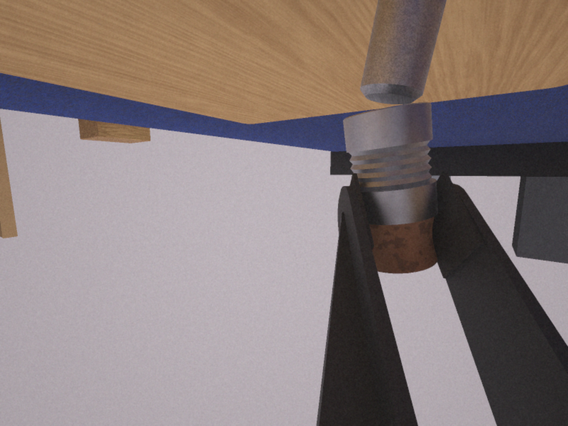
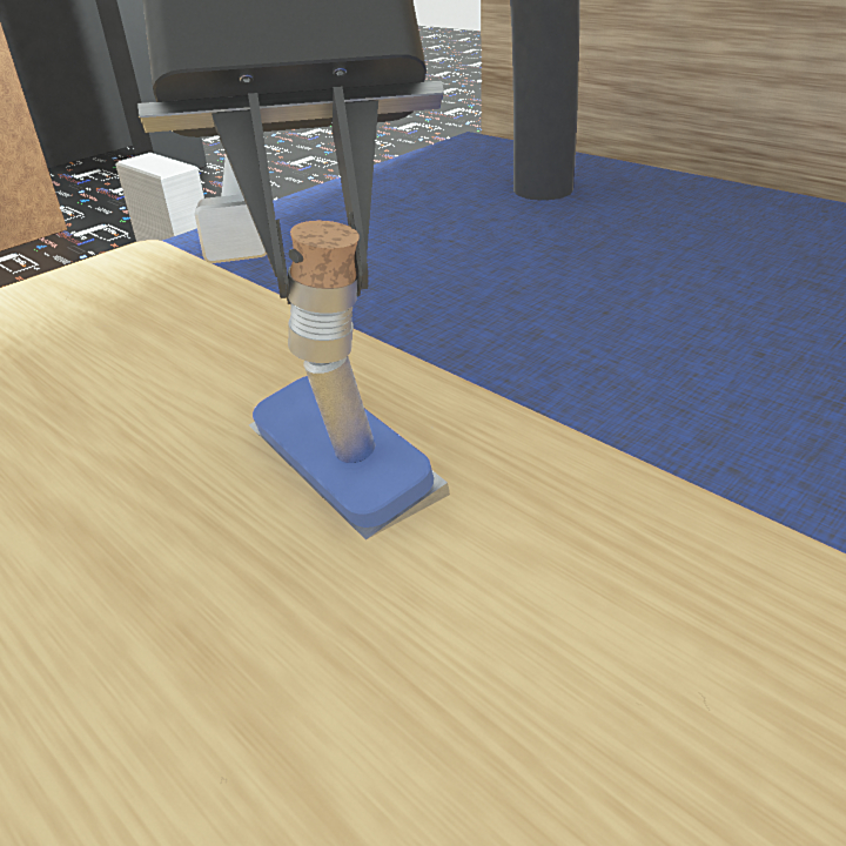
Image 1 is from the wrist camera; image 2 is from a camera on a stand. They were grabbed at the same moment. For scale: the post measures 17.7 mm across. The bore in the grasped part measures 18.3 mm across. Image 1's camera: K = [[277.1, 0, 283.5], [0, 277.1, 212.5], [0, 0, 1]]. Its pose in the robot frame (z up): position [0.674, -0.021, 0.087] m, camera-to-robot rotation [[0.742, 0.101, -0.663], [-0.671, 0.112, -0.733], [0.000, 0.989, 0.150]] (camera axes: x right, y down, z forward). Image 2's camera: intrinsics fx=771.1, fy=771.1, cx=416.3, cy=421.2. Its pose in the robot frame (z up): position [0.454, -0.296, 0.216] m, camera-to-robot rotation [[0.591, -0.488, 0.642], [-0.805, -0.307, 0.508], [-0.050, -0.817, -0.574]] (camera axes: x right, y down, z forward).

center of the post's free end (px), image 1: [388, 99]
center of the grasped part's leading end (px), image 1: [384, 112]
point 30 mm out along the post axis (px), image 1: [366, 197]
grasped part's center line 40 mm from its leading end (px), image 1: [394, 239]
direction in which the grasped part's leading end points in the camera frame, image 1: [-0.15, -0.97, -0.20]
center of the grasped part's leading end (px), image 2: [320, 346]
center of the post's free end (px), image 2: [324, 355]
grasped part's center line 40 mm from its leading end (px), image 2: [324, 250]
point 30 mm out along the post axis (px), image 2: [302, 289]
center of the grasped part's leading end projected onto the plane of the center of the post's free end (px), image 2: [322, 354]
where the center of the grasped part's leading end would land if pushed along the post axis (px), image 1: [387, 98]
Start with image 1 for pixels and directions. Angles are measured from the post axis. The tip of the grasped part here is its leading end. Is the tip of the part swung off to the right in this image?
No.
